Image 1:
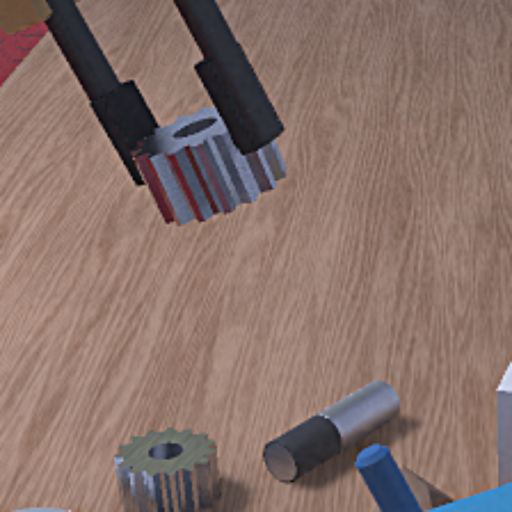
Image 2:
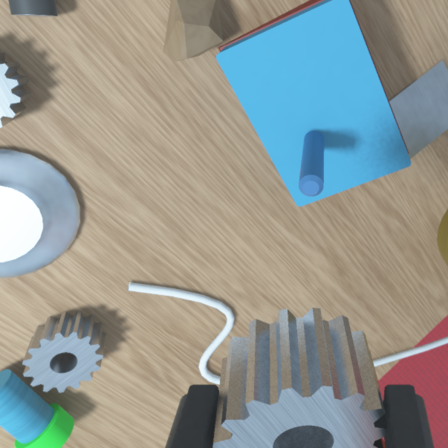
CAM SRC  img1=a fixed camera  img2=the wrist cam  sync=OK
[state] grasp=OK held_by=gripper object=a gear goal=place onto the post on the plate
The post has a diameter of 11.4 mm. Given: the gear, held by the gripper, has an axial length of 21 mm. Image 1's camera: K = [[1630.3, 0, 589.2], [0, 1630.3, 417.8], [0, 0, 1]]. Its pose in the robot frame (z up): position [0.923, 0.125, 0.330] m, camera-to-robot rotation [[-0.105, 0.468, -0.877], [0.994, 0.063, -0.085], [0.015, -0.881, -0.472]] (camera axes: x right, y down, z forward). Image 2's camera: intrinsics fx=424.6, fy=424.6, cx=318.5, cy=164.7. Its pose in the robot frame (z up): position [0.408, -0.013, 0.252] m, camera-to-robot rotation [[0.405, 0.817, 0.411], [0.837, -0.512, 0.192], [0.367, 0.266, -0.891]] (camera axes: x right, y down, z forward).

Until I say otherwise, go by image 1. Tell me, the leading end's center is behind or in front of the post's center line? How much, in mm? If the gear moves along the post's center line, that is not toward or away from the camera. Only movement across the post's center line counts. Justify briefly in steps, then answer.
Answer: Image 1: leading end at (224, 194), post at (368, 451)
Image 2: leading end at (297, 362), post at (310, 188)
Let g be the gap along the axis, d the offset away from image 1's camera, and s the offset to the right in image 1
s ≈ -0.3 mm
In image 1 it looks 84.6 mm out along the axis: 0.94 g + 0.35 d = 84.6
In image 2 it looks -0.6 mm across the axis (right is positive): -0.8 d + 0.6 s = -0.6
Solving: g = 89.8 mm, d = 0.5 mm
So: behind, 0.5 mm

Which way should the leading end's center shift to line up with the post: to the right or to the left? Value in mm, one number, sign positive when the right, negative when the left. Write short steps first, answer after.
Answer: Leading end at (224, 194), post at (368, 451)
Gap along the axis ≈ 90.2 mm
Pushed straight on, it lands at (367, 451)
Its miss has a component of 1.1 px to the left
Scale that way ≈ 3.27 px/mm
Offset = 1.1 / 3.27 = 0.3 mm
So: +0.3

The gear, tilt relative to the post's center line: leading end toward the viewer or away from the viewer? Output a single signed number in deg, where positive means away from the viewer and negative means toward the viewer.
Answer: +5
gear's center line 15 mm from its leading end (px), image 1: (203, 146)
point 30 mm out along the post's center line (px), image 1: (323, 369)
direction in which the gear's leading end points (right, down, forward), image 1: [0.30, 0.83, 0.47]
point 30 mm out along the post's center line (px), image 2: (308, 227)
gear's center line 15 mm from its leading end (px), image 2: (301, 418)
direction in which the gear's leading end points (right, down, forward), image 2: [-0.11, -0.45, 0.89]
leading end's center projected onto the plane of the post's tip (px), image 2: (309, 187)

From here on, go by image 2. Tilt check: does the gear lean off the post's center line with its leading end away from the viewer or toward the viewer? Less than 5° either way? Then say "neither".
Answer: neither

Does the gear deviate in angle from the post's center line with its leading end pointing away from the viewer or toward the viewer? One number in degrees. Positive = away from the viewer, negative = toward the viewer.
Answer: +1
